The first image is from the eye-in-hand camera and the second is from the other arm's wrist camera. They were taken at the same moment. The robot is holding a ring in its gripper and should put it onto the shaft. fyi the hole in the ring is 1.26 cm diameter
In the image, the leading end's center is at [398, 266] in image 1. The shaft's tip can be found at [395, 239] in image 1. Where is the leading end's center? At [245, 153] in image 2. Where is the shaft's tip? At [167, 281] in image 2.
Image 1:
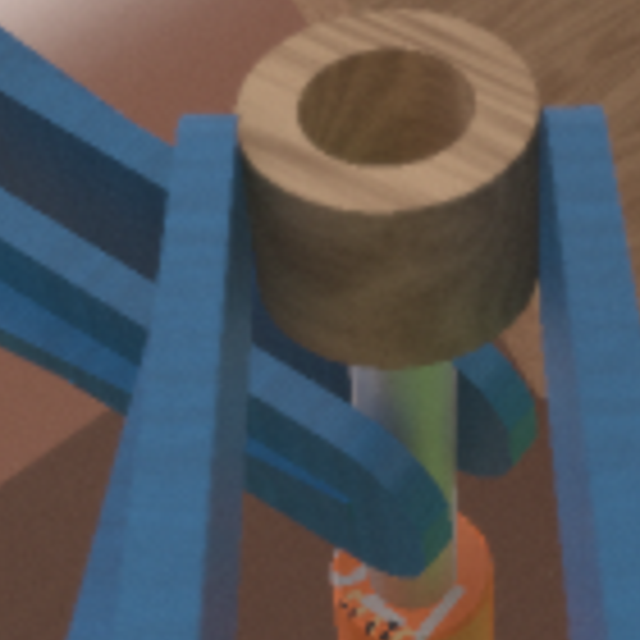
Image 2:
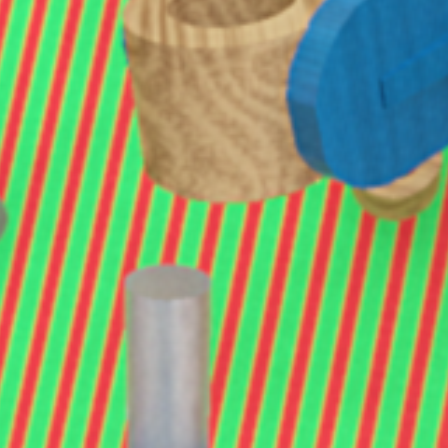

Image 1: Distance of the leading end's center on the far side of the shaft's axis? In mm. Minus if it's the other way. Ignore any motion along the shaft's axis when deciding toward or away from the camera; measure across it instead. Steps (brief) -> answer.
Image 1: leading end at [398, 266], shaft at [395, 239]
Image 2: leading end at [245, 153], shaft at [167, 281]
Let g be the gap along the axis, d the offset away from image 1's camera, and s the offset to the right in image 1
s ≈ 0.1 mm
In image 1 it looks -2.1 mm out along the axis: 0.58 g + 0.81 d = -2.1
In image 2 it looks 13.0 mm out along the axis: 0.91 g - 0.26 d + 0.31 s = 13.0
Solving: g = 11.2 mm, d = -10.6 mm
Final answer: -10.6

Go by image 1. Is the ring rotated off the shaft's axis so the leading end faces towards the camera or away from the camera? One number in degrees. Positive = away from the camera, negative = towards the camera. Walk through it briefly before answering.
If it were straight, the ring would be seen about 35° from end-on
It's seen about 45° from end-on
Its rear end leans 45 - 35 = 10° away from the camera, so its leading end points towards the camera
Final answer: -10

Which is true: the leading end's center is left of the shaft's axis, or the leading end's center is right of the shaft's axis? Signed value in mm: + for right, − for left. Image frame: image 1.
+0.1
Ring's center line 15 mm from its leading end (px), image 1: [386, 116]
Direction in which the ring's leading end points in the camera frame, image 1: [0.06, 0.73, 0.68]
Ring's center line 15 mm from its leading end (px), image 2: [232, 10]
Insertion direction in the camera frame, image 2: [0.00, 0.83, 0.56]
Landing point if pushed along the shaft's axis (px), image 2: [242, 255]
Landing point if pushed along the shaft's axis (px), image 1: [402, 348]

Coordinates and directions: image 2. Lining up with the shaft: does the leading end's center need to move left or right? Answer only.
Left

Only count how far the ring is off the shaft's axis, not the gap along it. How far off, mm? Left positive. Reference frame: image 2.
-7.8 mm
